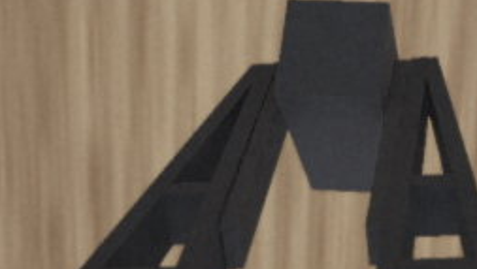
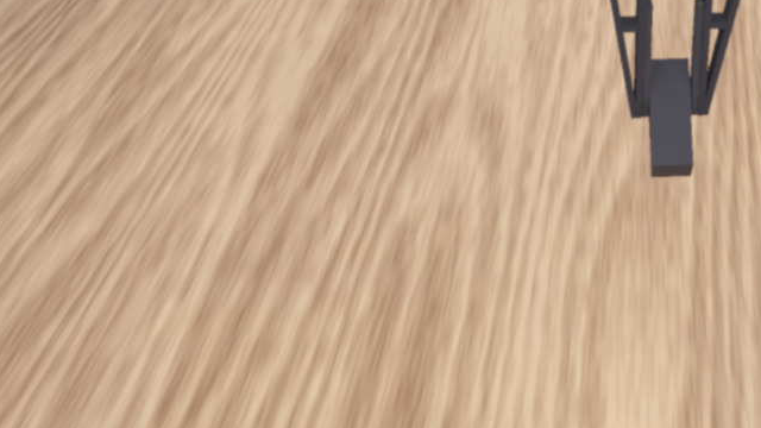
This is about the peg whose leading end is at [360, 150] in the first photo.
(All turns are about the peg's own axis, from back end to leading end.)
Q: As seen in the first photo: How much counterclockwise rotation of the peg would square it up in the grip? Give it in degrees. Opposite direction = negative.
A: 4
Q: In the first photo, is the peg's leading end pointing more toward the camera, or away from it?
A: away
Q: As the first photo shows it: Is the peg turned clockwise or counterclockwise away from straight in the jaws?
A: clockwise
